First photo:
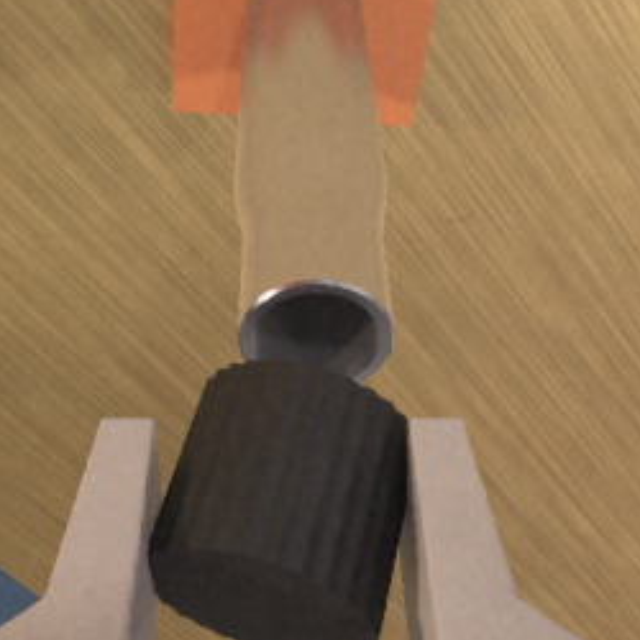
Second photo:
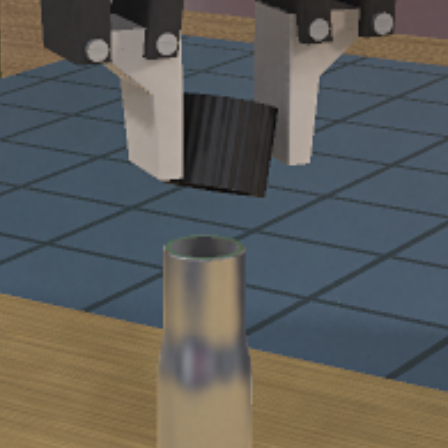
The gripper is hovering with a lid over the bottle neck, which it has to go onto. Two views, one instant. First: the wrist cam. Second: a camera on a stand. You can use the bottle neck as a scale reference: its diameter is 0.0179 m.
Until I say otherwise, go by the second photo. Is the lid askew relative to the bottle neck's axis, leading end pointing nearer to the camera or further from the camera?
Nearer
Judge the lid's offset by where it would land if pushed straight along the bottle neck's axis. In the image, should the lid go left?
Yes
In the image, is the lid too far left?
No
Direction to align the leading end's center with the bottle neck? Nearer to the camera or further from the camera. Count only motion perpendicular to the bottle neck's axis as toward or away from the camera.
Further
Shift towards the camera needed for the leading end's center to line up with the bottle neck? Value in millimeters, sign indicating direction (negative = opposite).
-0.9
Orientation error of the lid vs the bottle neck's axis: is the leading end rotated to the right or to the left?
Left
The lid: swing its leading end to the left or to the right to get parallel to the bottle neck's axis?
Right
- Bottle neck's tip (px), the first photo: (316, 341)
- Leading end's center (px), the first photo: (308, 423)
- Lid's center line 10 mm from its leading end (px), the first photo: (283, 514)
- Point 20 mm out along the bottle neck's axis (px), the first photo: (321, 485)
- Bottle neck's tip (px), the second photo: (204, 247)
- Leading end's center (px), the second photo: (212, 189)
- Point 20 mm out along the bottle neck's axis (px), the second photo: (204, 158)
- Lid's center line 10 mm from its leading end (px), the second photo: (219, 143)
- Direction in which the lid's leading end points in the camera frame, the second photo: [-0.16, 0.99, -0.04]
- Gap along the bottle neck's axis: 13.4 mm
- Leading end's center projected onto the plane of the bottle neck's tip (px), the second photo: (212, 248)
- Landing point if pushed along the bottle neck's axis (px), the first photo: (306, 331)
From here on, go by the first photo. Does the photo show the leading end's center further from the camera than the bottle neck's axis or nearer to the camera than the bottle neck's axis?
Nearer
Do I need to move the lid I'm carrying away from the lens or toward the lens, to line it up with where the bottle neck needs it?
I need to move it away from the lens.
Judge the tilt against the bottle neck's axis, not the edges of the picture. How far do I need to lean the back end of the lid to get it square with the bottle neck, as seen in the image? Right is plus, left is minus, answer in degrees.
16°
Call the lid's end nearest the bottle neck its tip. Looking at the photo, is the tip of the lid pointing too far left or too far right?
It's pointing too far right.
